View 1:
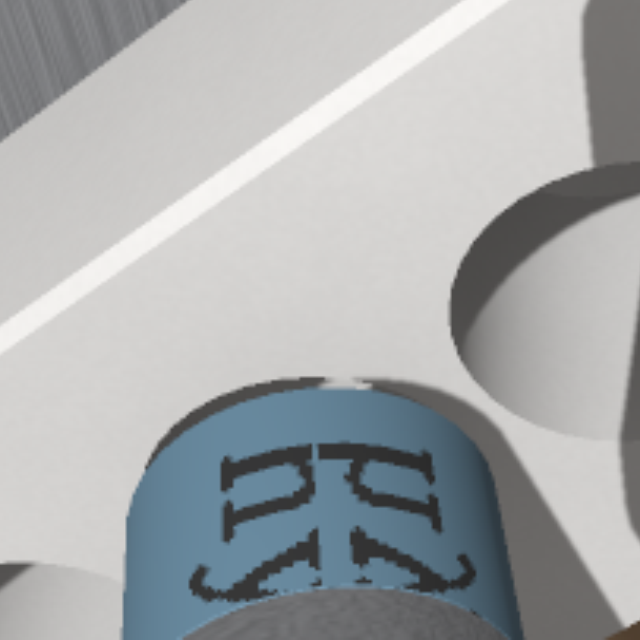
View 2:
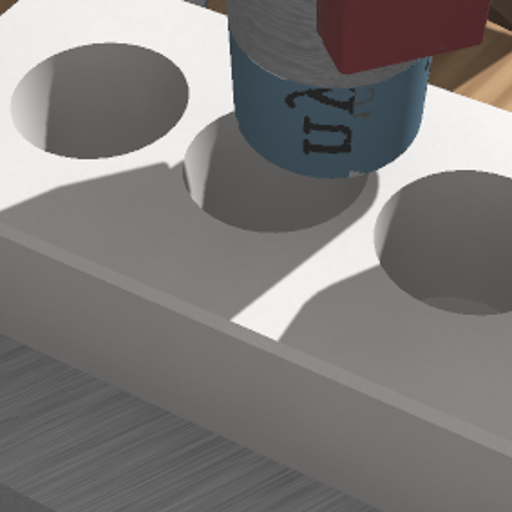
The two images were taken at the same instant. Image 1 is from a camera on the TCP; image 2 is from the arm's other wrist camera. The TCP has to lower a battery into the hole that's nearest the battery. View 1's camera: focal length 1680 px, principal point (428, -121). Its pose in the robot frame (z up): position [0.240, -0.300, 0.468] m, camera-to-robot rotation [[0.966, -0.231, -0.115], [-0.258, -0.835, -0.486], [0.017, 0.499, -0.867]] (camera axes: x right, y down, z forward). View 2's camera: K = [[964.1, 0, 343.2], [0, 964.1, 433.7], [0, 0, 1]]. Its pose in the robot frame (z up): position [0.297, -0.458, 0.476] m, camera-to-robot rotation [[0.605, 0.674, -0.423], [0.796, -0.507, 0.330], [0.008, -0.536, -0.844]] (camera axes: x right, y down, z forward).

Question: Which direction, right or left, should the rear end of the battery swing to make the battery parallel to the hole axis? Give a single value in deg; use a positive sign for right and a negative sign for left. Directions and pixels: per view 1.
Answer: -6

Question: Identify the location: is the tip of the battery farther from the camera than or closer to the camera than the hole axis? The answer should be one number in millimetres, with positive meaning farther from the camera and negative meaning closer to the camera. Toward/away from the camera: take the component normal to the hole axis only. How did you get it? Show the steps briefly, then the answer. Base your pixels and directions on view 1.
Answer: View 1: tip at (313, 516), hole at (315, 503)
View 2: tip at (328, 108), hole at (276, 164)
Let g be the gap along the axis, d the offset away from view 1's camera, and s the offset to the right in view 1
s ≈ -0.1 mm
In view 1 it looks 0.9 mm out along the axis: 0.77 g + 0.64 d = 0.9
In view 2 it looks 7.7 mm across the axis (right is positive): -0.97 d + 0.23 s = 7.7
Solving: g = 7.8 mm, d = -8.0 mm
Final answer: -8.0
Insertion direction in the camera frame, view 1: [-0.02, -0.50, 0.87]
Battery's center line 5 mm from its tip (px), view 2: (329, 79)
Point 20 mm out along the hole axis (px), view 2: (267, 42)
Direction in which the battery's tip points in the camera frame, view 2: [-0.05, 0.45, 0.89]
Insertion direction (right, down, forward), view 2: [-0.01, 0.54, 0.84]
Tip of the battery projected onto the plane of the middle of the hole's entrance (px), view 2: (328, 152)
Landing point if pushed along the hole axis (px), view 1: (318, 429)

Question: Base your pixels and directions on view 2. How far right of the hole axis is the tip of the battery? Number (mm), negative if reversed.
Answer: 7.7

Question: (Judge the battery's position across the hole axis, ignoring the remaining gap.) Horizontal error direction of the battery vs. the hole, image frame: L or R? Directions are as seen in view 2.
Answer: R

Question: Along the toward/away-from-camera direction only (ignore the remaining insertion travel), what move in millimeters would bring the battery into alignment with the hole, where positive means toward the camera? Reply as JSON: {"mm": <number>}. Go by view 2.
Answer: {"mm": 2.3}

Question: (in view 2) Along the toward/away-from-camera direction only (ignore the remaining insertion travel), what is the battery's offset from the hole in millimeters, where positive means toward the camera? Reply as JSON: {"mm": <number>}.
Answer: {"mm": -2.3}
